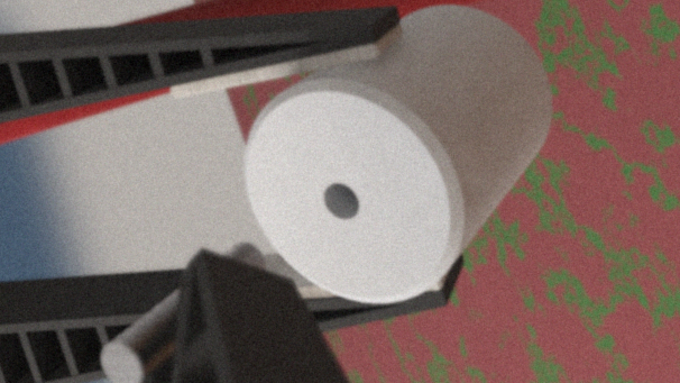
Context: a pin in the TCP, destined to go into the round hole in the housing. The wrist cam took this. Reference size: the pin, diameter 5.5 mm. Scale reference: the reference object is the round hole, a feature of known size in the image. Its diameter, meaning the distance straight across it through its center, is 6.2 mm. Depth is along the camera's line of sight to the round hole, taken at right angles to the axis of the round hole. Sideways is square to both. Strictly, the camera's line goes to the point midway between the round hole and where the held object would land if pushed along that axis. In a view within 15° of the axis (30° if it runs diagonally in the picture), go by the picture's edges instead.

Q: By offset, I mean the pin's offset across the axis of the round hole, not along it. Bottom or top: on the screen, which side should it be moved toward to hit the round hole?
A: bottom
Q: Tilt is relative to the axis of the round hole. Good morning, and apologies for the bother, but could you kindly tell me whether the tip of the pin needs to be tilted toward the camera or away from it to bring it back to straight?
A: Toward
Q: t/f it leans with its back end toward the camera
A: true
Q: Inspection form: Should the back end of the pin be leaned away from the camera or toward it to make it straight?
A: The back end should be leaned 5° away from the camera.
